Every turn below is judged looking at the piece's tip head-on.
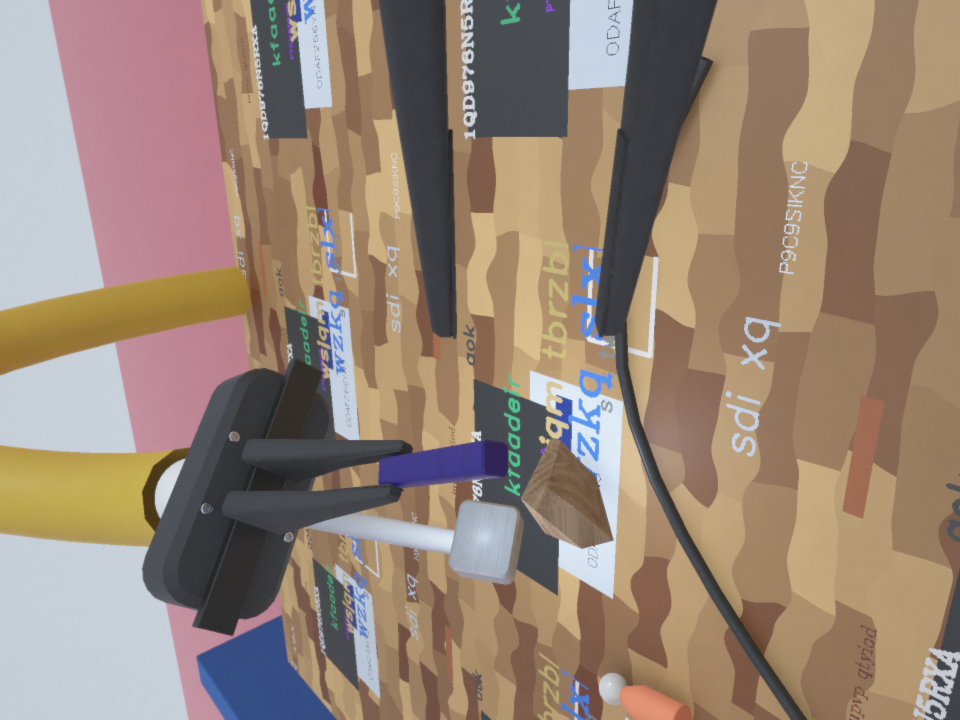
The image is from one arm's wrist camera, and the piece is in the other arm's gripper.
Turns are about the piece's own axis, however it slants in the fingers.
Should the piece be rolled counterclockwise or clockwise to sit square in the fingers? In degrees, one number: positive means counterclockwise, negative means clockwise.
-15
